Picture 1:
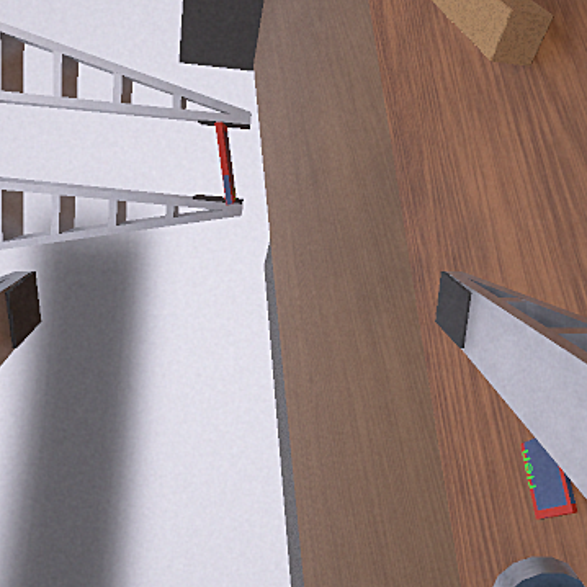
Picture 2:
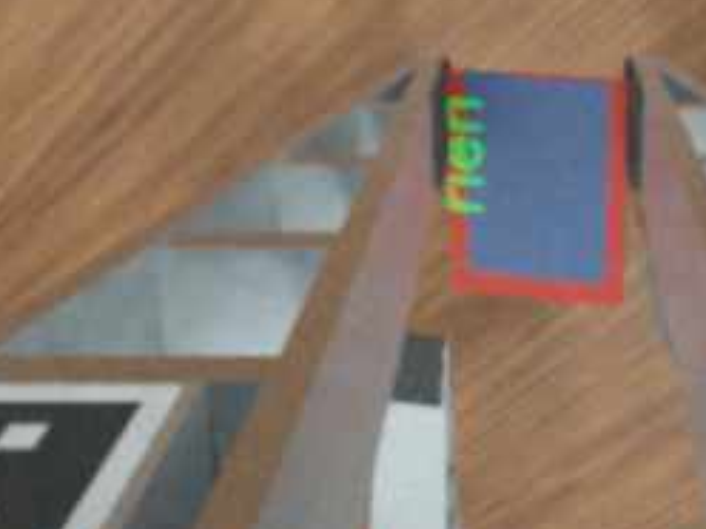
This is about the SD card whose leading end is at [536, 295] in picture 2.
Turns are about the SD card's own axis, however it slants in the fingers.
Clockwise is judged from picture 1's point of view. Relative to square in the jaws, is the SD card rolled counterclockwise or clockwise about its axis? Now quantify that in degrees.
counterclockwise, 13°
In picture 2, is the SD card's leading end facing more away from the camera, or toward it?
away
